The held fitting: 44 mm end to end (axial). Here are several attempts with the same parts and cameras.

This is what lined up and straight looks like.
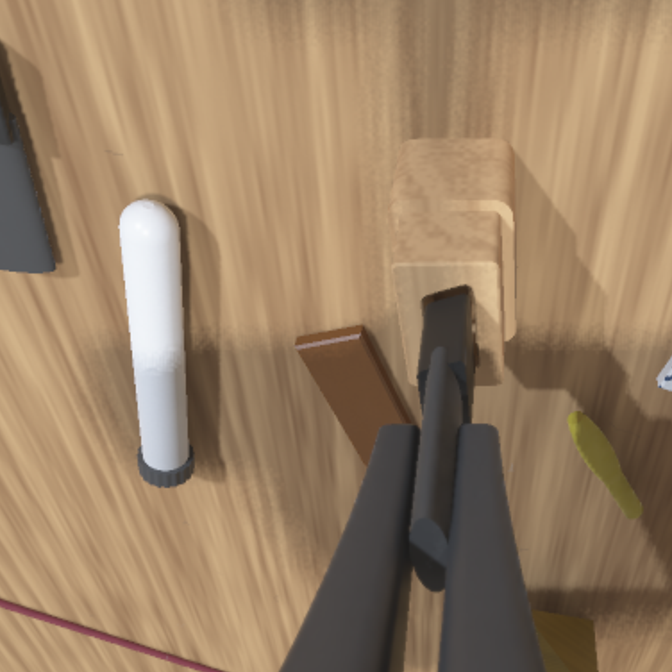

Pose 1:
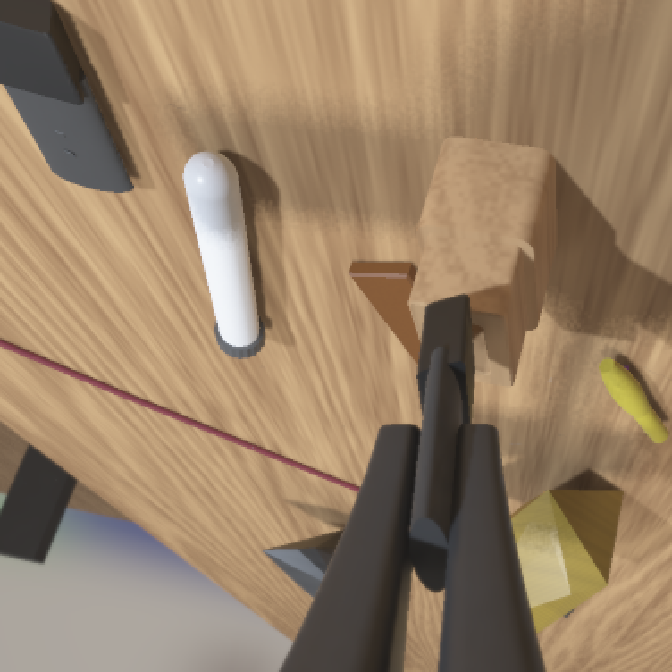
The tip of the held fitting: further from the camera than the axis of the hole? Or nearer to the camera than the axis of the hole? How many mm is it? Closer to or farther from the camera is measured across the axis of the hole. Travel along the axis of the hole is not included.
Nearer, 11.9 mm

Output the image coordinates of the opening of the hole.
[464, 348]

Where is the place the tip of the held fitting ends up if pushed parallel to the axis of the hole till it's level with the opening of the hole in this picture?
[456, 312]

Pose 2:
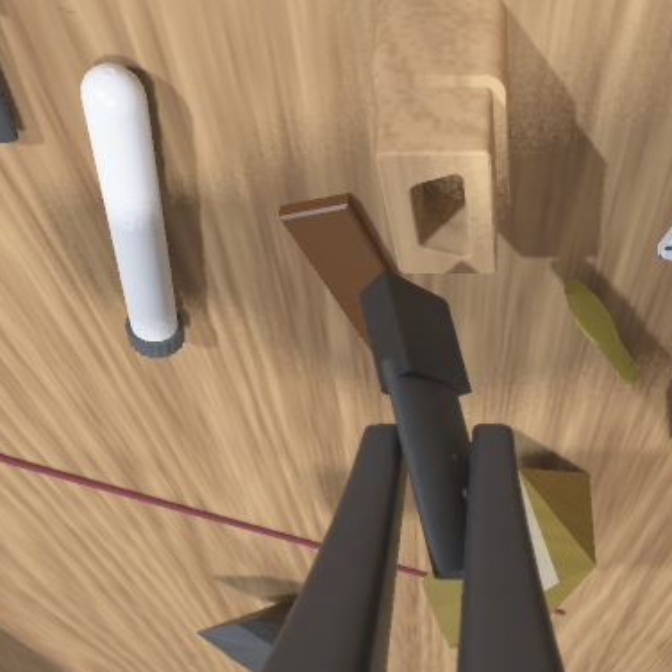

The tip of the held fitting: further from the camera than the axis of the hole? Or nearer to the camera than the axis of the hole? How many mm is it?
Further, 3.4 mm

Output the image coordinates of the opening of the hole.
[441, 219]

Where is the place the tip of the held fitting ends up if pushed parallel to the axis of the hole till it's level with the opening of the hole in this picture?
[405, 230]

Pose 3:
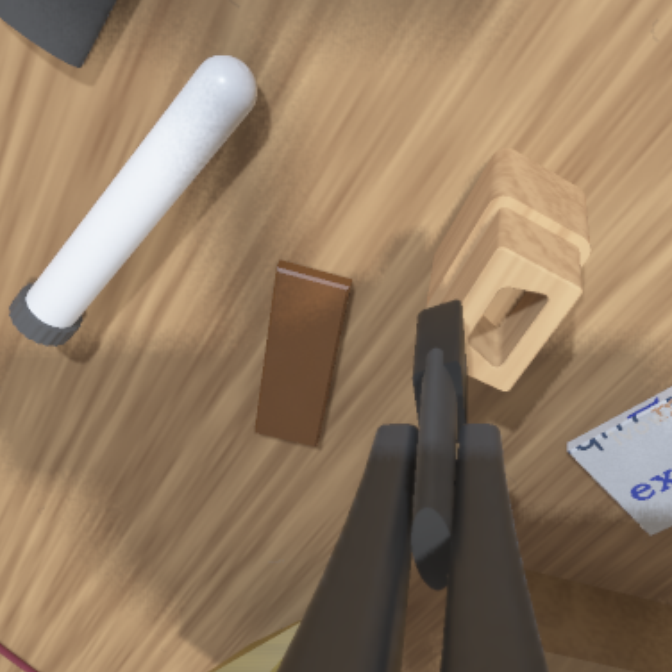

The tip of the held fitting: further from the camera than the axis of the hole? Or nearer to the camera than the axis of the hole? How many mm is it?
Nearer, 2.1 mm

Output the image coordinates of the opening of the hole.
[503, 325]

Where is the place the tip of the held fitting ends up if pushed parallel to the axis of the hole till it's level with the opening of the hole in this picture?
[446, 310]

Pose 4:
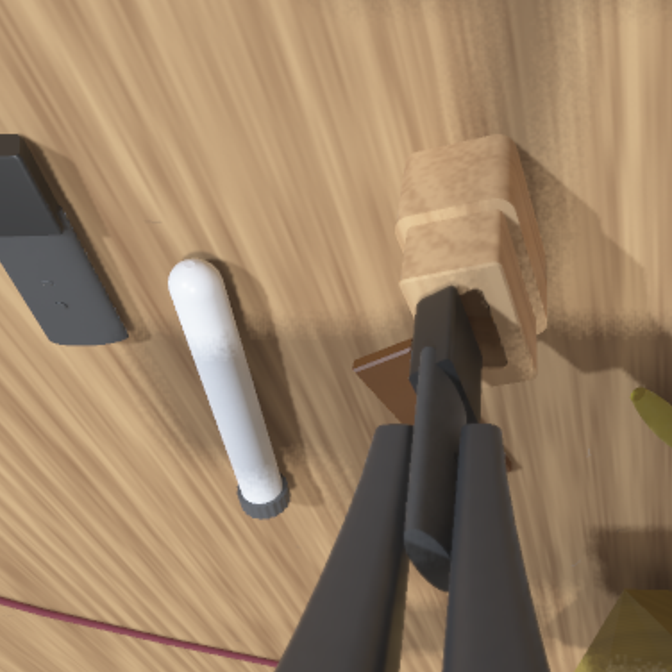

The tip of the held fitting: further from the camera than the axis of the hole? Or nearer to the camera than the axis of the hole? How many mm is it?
Nearer, 2.7 mm

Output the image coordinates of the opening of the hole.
[471, 334]

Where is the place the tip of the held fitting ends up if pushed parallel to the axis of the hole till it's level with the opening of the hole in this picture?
[448, 320]

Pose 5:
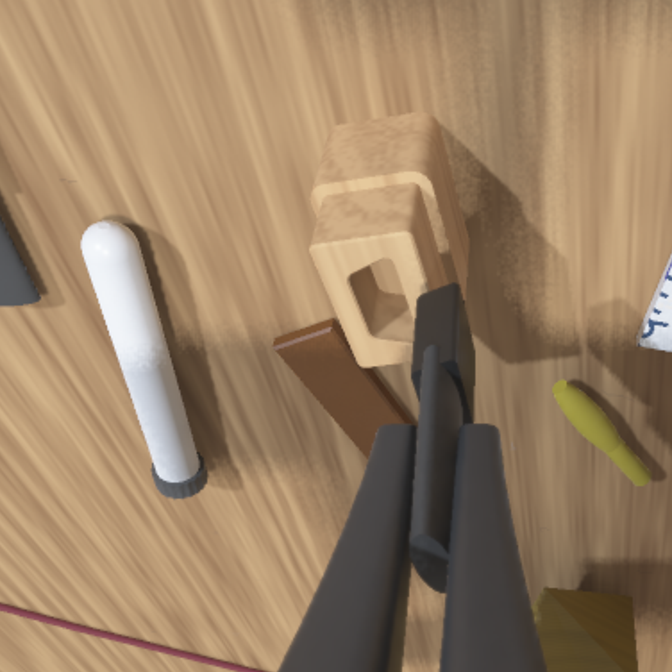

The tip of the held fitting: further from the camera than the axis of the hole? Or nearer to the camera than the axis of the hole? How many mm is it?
Nearer, 2.8 mm

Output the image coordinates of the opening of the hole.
[383, 306]

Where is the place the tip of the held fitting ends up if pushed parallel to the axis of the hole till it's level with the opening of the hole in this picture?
[447, 303]

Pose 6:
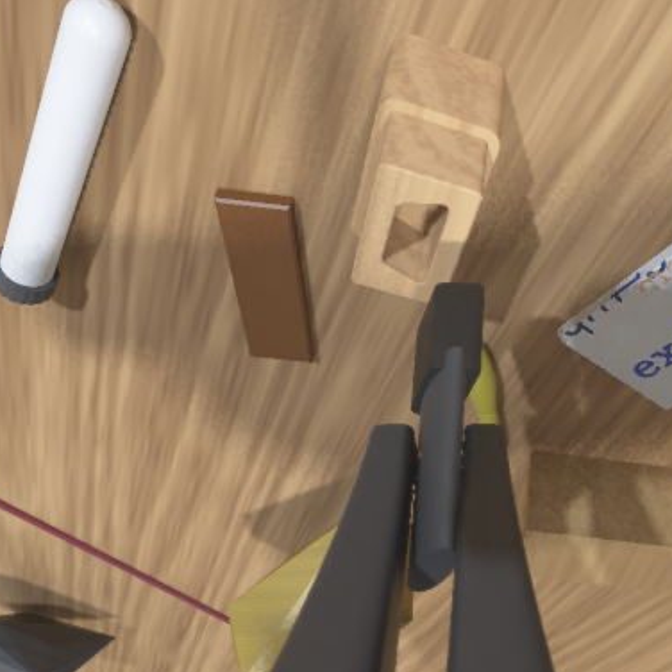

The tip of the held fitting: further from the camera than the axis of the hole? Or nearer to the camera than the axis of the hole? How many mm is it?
Further, 0.8 mm

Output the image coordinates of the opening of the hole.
[412, 242]

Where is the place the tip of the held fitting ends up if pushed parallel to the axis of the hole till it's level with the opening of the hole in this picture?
[455, 253]

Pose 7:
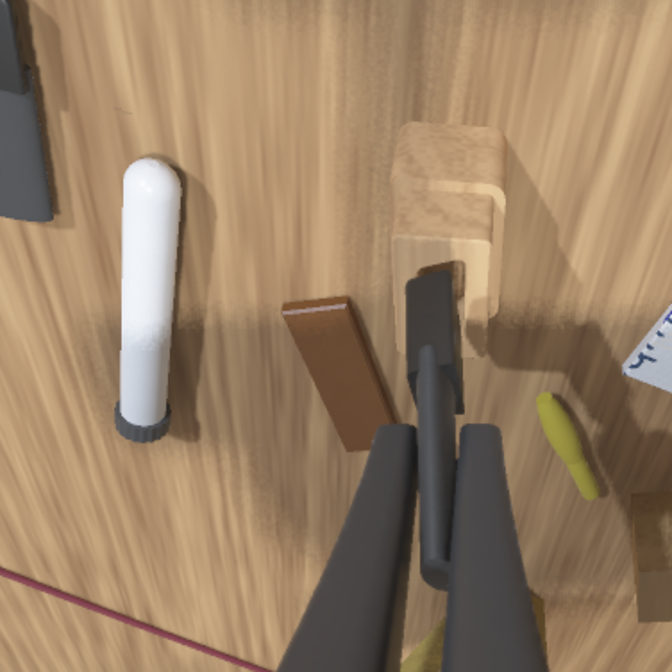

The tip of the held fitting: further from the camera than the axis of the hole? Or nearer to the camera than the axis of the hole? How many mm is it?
Nearer, 11.1 mm

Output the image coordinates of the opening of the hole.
[441, 302]

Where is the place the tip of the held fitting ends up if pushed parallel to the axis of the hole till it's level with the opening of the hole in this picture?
[439, 248]
